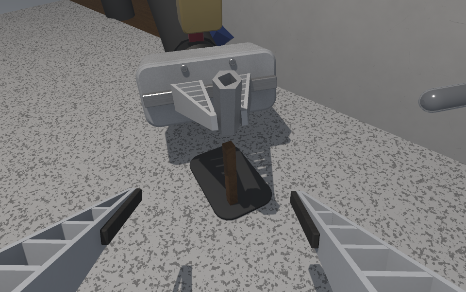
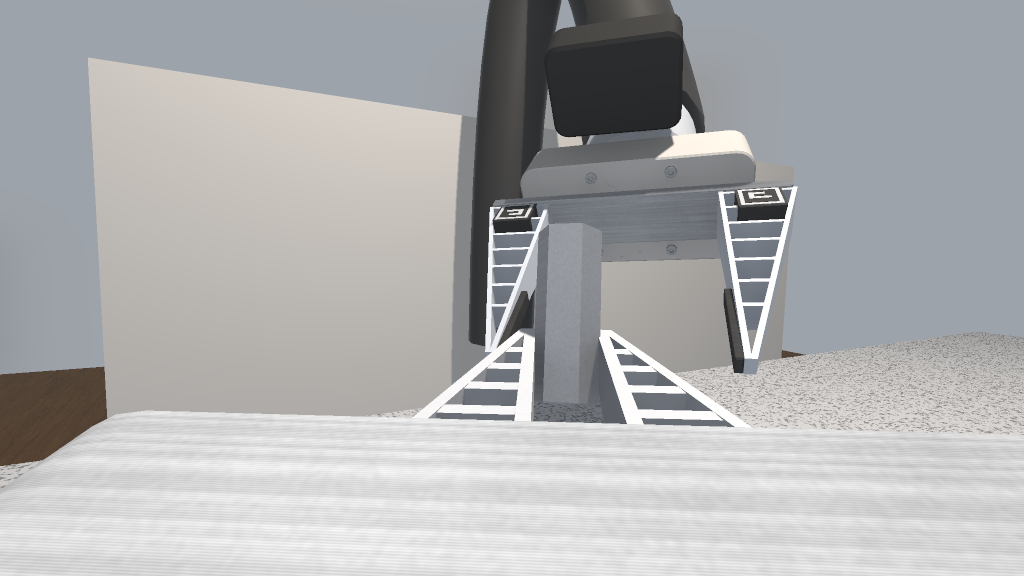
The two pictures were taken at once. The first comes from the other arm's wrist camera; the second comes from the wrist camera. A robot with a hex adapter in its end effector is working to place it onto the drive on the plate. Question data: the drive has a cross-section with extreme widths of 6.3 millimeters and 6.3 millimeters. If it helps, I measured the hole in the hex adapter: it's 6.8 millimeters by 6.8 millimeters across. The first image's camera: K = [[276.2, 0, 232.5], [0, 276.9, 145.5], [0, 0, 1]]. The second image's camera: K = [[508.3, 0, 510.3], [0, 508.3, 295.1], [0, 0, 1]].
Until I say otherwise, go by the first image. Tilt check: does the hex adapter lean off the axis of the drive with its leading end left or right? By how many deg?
2° left
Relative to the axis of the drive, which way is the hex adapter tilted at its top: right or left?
right
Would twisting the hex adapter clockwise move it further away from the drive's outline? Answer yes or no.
No
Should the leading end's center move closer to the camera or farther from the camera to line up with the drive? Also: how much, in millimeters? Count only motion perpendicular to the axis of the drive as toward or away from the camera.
1.2 mm closer
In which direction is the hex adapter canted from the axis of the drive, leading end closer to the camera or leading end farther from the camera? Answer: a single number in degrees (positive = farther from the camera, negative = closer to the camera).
15
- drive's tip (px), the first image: (228, 145)
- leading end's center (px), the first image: (227, 127)
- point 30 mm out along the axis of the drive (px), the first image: (225, 102)
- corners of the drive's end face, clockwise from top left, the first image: (221, 143), (230, 140), (235, 146), (226, 149)
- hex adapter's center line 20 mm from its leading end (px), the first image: (227, 103)
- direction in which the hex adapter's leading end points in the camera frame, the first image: [-0.01, 0.54, 0.84]
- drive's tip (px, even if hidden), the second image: (564, 461)
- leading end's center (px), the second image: (564, 403)
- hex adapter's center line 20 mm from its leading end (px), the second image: (567, 307)
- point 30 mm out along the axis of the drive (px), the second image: (568, 320)
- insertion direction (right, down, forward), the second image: [-0.02, 1.00, 0.09]
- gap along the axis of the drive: 12.9 mm
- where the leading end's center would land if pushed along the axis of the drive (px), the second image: (563, 463)
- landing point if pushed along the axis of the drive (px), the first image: (228, 143)
